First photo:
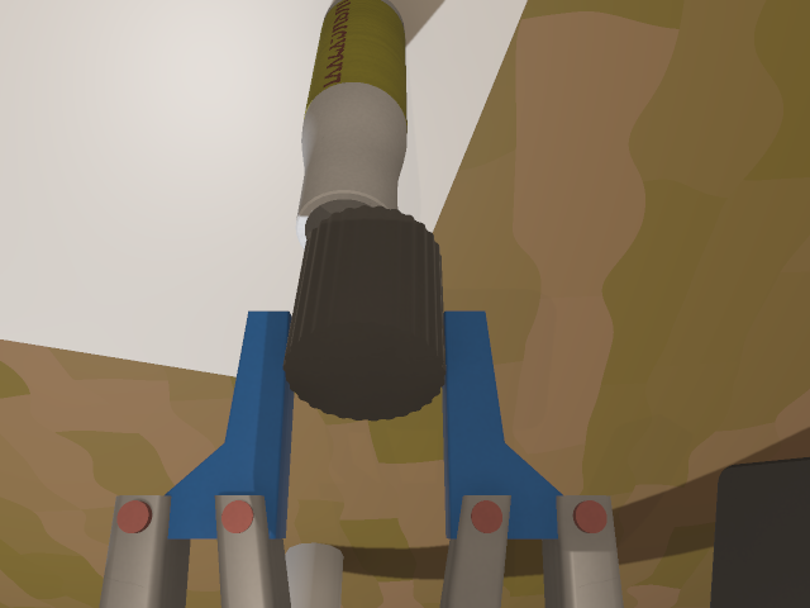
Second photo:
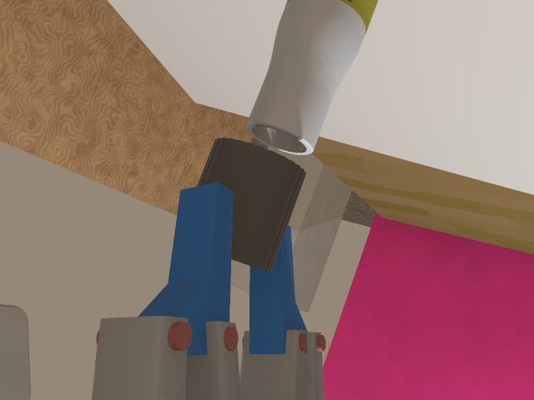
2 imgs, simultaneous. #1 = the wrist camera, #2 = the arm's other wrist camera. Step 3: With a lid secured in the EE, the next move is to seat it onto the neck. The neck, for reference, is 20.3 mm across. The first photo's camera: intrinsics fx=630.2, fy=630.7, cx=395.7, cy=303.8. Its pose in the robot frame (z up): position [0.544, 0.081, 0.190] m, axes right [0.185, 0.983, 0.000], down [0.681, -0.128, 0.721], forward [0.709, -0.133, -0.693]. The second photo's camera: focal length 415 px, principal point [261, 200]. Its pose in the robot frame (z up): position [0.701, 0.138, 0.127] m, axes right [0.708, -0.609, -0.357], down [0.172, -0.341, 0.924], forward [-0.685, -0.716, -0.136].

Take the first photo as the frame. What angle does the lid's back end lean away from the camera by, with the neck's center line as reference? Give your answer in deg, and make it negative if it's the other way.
0
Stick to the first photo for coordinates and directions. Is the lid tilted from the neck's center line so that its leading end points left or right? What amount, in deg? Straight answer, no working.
right, 1°
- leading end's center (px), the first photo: [372, 260]
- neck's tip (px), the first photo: [346, 233]
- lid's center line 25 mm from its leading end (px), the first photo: [365, 364]
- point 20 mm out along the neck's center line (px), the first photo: [340, 306]
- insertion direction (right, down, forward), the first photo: [0.00, -0.72, 0.69]
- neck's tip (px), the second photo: [278, 140]
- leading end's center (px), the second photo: [260, 158]
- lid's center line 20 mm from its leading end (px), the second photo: [234, 228]
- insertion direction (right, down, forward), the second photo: [0.36, -0.92, 0.14]
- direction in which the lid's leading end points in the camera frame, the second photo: [0.34, -0.93, 0.12]
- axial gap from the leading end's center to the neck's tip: 8 mm
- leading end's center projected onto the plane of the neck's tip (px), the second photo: [270, 132]
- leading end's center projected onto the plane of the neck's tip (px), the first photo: [373, 233]
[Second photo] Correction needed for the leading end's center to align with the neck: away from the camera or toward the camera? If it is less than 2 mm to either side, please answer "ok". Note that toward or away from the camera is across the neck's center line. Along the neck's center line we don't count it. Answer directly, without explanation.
away
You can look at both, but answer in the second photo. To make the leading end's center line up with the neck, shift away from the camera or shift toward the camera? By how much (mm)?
away, 4 mm
